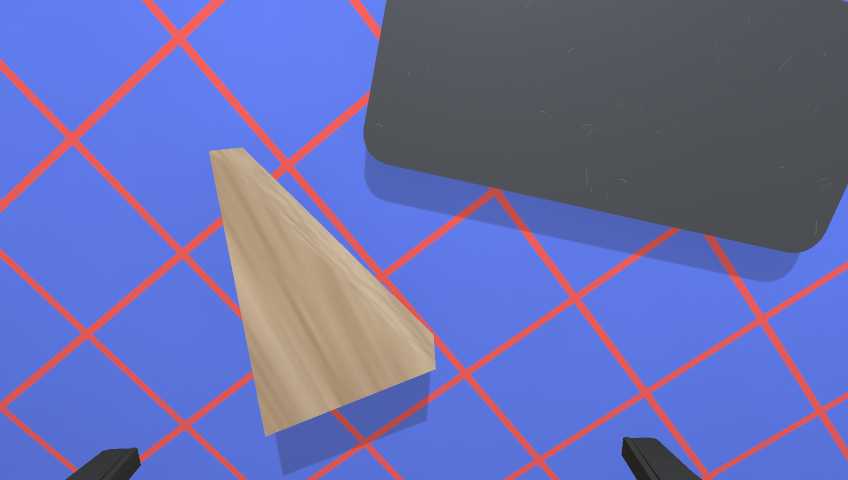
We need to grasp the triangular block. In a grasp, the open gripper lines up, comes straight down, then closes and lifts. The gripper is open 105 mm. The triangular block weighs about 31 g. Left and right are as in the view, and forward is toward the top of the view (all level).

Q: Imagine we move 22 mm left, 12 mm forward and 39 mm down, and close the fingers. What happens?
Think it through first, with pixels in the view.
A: Open fingertips: (139, 325) and (492, 318)
Their height above the table: 19 mm
Way in: clear.
The fingers overlap it by 3 mm from their tips.
Width at the pads: 43 mm
Once gripped, the pads press on it about 20° from head-on.
Weight: about 31 g
Center of mass: (315, 312), 2 mm horizontally from the middle of where it's gripped
The pads can hold that.
Answer: It's held firmly, and lifts cleanly.
